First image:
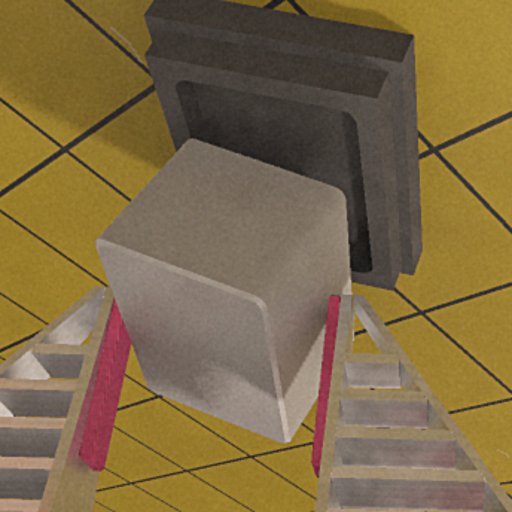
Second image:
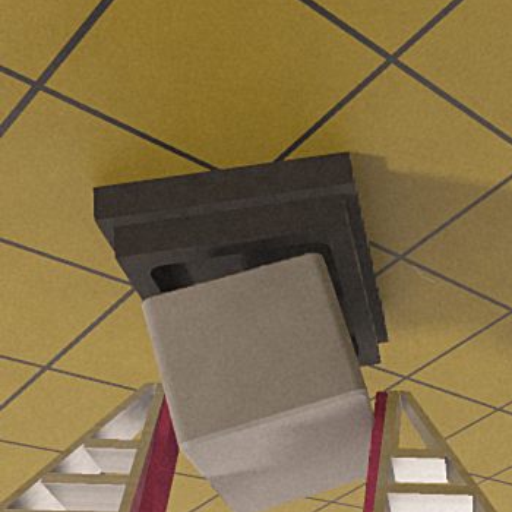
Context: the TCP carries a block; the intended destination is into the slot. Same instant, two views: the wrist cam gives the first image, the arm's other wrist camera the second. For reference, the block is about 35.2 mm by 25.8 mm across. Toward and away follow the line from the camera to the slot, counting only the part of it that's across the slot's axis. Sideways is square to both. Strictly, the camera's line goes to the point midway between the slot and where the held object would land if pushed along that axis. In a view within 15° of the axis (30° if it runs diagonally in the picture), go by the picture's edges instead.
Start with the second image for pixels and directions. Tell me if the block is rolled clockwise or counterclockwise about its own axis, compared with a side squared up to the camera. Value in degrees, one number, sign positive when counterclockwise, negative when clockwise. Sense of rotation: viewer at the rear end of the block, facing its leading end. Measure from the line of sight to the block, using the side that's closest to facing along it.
4
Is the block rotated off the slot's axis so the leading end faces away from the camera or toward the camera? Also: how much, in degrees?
3° toward
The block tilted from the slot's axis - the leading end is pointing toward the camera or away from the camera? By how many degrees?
3° toward
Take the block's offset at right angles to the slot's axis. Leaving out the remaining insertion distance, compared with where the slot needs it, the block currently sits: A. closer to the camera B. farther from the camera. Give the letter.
A
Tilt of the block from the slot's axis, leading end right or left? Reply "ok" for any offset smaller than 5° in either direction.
left
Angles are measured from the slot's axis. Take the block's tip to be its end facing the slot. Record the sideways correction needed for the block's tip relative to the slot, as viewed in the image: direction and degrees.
Right, 9°
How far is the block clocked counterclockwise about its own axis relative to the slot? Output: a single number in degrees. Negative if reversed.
-1
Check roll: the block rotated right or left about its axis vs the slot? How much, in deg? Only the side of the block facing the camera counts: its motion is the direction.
1° right
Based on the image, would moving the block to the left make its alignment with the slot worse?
Yes
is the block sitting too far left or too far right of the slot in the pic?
too far left
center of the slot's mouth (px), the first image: (282, 185)
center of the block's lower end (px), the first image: (278, 245)
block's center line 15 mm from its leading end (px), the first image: (228, 312)
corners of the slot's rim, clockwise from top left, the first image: (172, 77), (355, 112), (373, 275), (223, 244)
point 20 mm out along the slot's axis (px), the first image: (234, 285)
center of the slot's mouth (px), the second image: (266, 318)
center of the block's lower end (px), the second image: (256, 329)
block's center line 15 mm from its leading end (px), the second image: (281, 413)
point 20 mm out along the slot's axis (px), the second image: (278, 425)
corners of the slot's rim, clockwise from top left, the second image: (145, 267), (328, 240), (361, 357), (214, 381)
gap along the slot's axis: 6 mm
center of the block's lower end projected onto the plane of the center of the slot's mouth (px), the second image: (253, 296)
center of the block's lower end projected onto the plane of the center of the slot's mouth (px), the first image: (291, 216)
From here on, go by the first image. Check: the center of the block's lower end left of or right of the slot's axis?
right
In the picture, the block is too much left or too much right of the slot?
Too much right
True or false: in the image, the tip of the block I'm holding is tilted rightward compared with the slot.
True
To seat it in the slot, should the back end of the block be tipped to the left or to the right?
right
